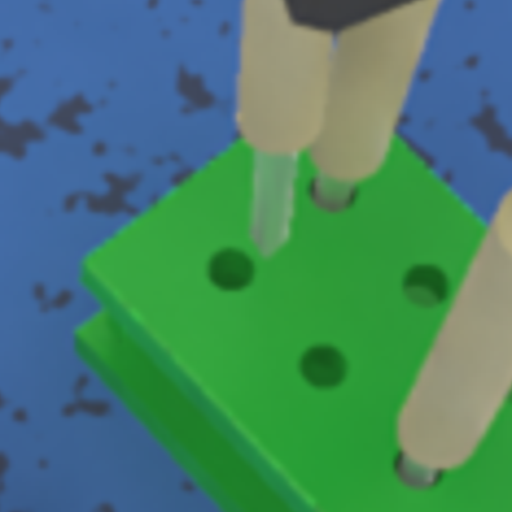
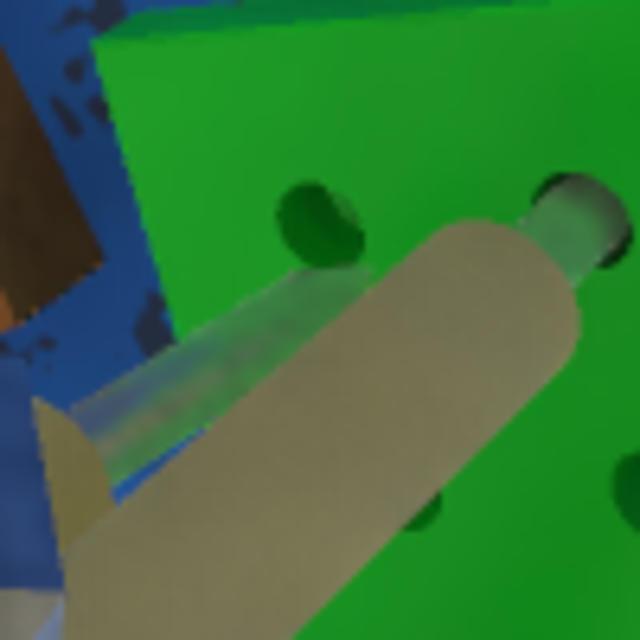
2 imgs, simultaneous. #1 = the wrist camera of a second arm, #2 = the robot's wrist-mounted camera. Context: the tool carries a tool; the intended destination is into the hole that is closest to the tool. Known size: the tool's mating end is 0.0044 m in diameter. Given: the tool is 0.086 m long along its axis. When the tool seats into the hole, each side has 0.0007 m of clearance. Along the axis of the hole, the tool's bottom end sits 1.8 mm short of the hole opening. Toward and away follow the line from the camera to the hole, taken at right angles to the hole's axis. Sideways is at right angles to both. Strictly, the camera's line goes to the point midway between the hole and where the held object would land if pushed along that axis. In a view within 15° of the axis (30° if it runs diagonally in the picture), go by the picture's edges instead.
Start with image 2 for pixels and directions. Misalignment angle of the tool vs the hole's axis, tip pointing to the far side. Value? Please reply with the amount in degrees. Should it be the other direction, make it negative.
-0.3
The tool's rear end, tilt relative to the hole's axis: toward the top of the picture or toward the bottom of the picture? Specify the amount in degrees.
up, 4.4 deg
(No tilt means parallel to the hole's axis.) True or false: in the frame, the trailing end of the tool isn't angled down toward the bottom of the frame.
True
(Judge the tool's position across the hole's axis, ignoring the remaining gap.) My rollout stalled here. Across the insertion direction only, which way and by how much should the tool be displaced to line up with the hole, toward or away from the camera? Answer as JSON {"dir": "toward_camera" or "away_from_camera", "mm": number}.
{"dir": "away_from_camera", "mm": 2}
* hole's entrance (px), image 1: (231, 269)
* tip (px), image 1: (266, 256)
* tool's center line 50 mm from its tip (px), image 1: (288, 26)
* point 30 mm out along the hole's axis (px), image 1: (259, 149)
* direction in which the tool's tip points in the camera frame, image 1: [0.08, 0.31, 0.95]
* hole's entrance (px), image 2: (320, 227)
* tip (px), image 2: (370, 269)
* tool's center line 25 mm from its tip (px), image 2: (125, 426)
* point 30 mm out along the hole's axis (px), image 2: (50, 443)
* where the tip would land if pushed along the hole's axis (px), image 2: (384, 257)
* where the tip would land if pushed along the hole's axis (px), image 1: (265, 263)
